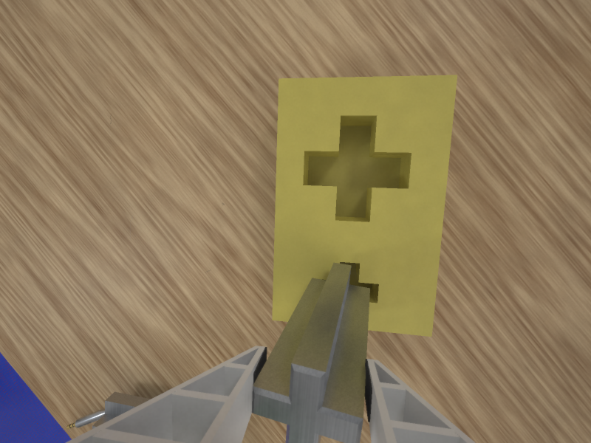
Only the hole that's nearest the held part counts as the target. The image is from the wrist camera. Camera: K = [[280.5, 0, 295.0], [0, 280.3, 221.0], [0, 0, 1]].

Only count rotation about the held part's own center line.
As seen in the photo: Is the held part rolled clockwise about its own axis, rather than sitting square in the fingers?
Yes
